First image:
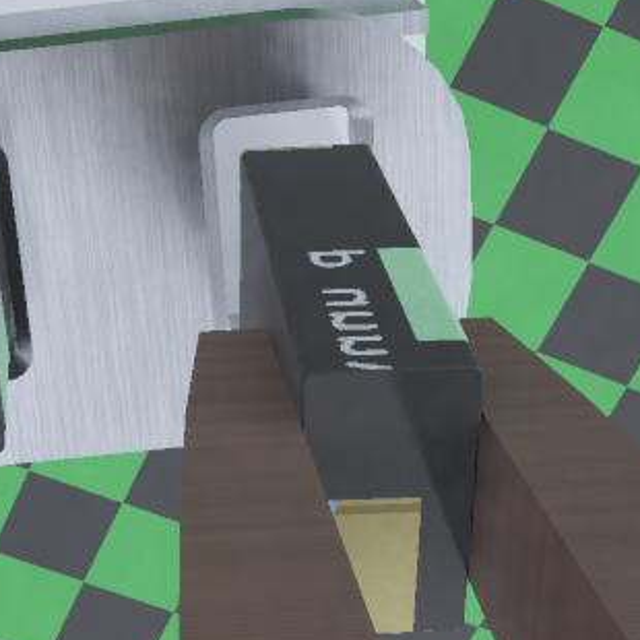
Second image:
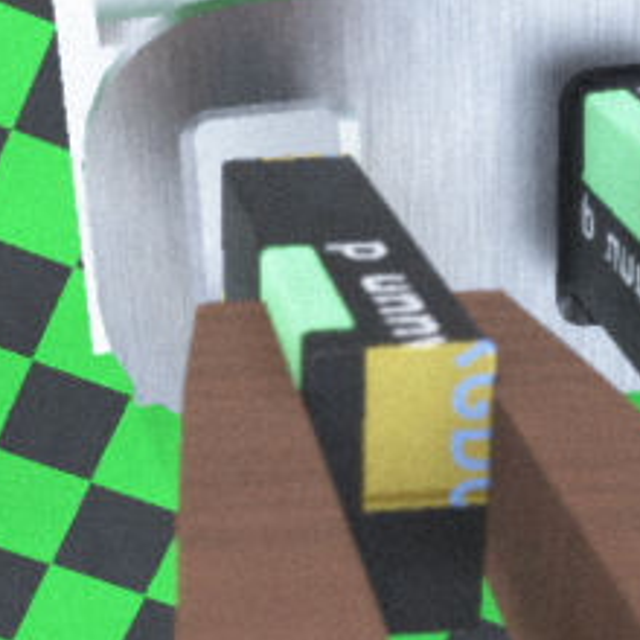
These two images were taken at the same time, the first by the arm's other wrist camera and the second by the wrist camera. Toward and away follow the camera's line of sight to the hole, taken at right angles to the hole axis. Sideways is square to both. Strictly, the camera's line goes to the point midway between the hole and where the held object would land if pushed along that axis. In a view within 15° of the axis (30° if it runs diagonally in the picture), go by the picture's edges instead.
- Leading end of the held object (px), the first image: (303, 253)
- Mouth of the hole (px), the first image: (291, 230)
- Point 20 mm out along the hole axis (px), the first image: (319, 296)
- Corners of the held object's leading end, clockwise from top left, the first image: (239, 148), (371, 142), (362, 352), (239, 357)
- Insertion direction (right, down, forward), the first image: [-0.02, -0.37, 0.93]
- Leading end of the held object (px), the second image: (286, 268)
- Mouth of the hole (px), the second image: (275, 235)
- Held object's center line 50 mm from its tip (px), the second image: (394, 488)
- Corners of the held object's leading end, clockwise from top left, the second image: (220, 159), (353, 151), (349, 372), (223, 380)
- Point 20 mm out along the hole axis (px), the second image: (303, 307)
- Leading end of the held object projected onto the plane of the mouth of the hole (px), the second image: (275, 239)
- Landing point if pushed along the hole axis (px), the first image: (291, 226)
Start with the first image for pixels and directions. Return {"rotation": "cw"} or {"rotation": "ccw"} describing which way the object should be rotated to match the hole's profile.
{"rotation": "ccw"}
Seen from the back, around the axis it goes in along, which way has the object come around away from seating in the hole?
Clockwise
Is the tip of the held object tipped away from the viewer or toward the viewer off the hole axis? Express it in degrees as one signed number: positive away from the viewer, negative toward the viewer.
-2
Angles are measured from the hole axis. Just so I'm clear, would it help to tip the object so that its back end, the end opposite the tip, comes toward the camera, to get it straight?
Yes
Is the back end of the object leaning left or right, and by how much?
Left, 2°
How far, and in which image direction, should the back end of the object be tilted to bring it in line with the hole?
2° to the right
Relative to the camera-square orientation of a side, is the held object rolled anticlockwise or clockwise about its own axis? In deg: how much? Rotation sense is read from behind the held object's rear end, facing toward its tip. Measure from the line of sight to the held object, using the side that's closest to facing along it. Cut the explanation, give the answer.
Clockwise, 17 degrees
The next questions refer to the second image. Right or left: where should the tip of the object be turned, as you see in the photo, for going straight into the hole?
right
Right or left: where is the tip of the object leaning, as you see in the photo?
left
